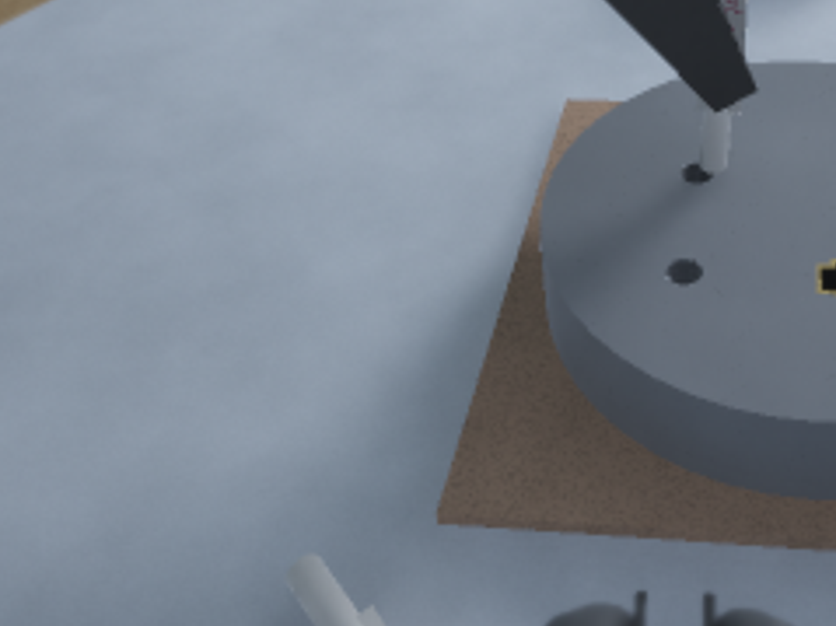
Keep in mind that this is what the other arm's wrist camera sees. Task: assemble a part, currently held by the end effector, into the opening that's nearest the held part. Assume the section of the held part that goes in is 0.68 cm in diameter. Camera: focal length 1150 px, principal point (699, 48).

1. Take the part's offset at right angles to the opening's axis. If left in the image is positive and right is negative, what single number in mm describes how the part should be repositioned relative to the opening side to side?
+4 mm
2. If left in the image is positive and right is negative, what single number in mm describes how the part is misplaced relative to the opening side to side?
-4 mm
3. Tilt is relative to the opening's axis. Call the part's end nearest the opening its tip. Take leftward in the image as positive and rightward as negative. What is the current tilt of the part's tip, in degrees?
4°
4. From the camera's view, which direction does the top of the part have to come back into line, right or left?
Left
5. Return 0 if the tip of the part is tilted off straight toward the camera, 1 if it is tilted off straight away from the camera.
0
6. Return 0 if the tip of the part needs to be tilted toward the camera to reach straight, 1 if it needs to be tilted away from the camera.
1
